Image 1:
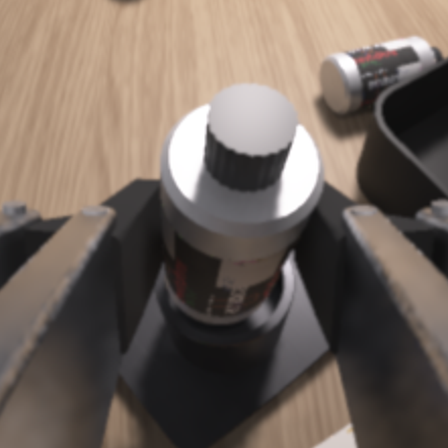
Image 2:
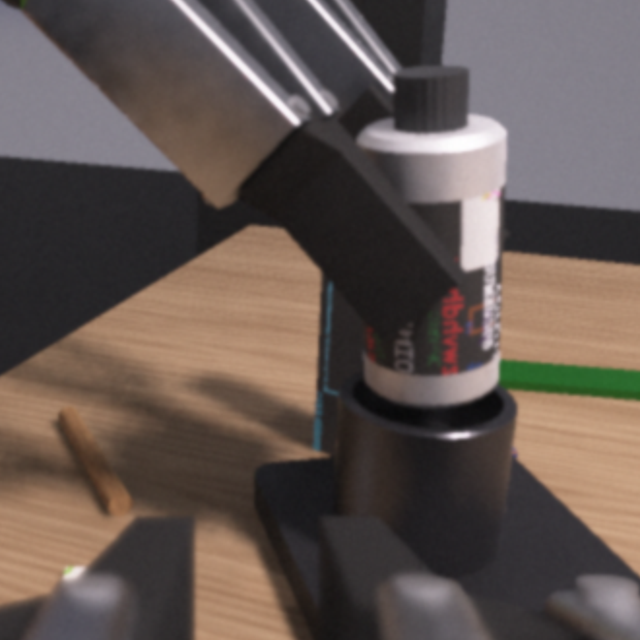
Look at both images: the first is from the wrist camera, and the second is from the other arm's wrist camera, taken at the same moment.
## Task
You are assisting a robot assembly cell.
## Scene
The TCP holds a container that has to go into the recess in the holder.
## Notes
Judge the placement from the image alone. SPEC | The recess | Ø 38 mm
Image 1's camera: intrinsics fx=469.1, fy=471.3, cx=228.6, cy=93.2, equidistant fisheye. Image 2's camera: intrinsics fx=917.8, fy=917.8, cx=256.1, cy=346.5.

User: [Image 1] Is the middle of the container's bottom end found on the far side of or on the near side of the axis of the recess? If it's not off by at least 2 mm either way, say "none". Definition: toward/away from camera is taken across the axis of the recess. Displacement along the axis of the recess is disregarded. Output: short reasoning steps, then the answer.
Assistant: Image 1: lower end at (218, 274), recess at (224, 279)
Image 2: lower end at (430, 380), recess at (427, 396)
Let g be the gap along the axis, d the offset away from image 1's camera, and s the offset to the right in image 1
s ≈ -1.9 mm
In image 1 it looks 1.5 mm out along the axis: 0.4 g + 0.91 d + 0.01 s = 1.5
In image 2 it looks 4.0 mm out along the axis: 0.92 g - 0.08 d - 0.39 s = 4.0
Solving: g = 3.6 mm, d = 0.1 mm
Answer: none
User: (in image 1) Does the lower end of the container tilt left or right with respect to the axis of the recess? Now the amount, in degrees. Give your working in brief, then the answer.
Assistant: Lower end at (218, 274)
50 mm back along its center line: (236, 193)
If it were straight, that would be at (214, 181)
The difference has a component of 21.9 px right
At about 4.53 px/mm, that's 21.9 / 4.53 = 4.8 mm
Its top leans asin(4.8 / 50) = 6° that way, so its lower end points left
Answer: left, 6 degrees
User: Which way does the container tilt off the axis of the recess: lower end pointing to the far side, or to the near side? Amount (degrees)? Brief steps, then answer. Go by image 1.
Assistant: If it were straight, the container would be seen about 24° from end-on
It's seen about 21° from end-on
Its top leans 24 - 21 = 3° to the near side, so its lower end points to the far side
Answer: far side, 3 degrees
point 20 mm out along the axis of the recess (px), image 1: (224, 251)
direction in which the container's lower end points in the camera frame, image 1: [-0.10, 0.68, 0.73]
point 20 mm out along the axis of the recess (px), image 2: (434, 321)
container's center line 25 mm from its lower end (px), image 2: (430, 288)
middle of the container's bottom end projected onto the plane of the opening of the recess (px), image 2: (429, 393)
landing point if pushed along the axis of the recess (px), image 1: (218, 279)
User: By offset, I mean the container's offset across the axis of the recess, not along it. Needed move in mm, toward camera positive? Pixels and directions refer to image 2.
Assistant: 1.9 mm
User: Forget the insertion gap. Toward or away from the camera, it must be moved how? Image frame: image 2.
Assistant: Toward the camera
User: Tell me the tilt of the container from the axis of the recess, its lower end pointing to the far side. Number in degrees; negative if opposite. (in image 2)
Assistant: 5
